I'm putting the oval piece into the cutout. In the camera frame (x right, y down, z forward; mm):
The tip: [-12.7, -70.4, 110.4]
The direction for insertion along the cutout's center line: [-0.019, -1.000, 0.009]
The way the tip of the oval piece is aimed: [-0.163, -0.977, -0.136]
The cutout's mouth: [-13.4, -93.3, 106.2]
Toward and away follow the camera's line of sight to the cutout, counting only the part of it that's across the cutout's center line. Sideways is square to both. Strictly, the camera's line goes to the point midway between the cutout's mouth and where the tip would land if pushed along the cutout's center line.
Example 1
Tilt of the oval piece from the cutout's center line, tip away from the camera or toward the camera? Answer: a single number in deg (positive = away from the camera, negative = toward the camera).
-7
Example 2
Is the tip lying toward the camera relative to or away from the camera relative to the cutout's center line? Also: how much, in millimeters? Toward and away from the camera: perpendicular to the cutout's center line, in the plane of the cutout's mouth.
Away, 4.4 mm
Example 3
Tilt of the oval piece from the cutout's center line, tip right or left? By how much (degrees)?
Left, 9 deg
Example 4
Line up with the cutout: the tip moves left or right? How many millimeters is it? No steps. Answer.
Left, 0.7 mm
